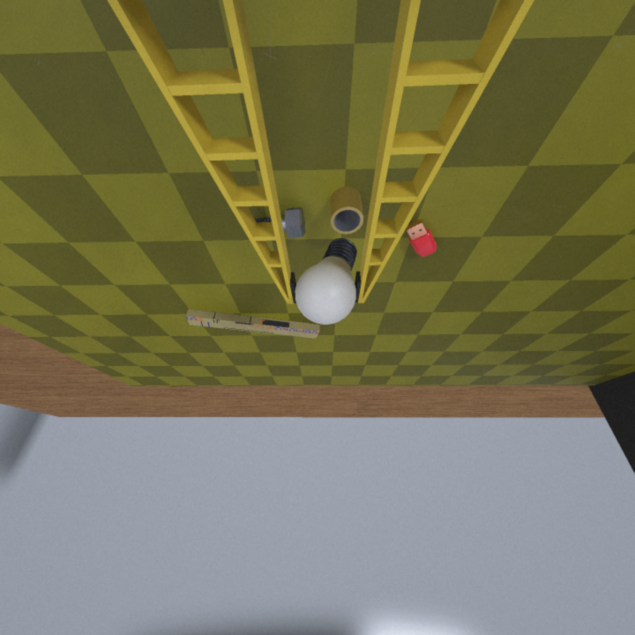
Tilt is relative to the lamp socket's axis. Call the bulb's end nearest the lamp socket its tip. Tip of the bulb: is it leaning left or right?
Right.
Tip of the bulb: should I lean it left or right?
Left.
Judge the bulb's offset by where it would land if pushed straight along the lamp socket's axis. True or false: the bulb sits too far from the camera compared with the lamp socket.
False
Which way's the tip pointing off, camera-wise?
Away from the camera.
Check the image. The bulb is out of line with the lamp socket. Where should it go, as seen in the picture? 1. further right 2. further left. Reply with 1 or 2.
1
